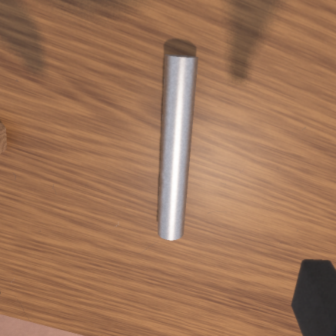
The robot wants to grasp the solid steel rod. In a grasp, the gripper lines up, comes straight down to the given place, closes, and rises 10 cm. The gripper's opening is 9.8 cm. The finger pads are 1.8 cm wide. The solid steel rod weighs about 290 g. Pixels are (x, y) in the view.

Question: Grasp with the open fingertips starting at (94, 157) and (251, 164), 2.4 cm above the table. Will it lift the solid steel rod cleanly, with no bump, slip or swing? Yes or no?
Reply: No
